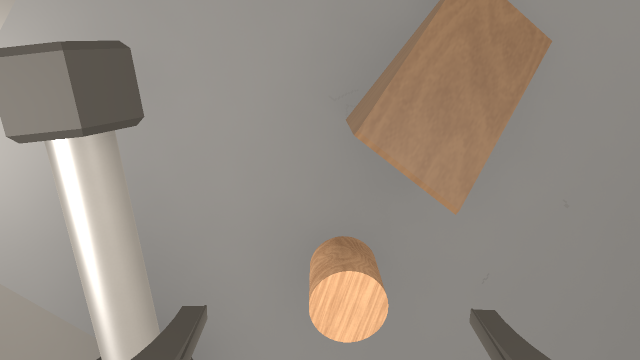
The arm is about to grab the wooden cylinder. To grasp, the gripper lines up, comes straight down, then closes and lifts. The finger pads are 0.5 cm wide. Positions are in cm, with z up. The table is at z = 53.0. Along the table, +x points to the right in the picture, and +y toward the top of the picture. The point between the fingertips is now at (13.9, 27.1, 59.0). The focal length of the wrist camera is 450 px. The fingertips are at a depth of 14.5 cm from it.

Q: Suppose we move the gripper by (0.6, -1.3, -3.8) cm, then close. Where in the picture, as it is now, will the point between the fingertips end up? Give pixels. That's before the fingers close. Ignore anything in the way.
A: (347, 292)

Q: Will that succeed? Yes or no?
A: Yes
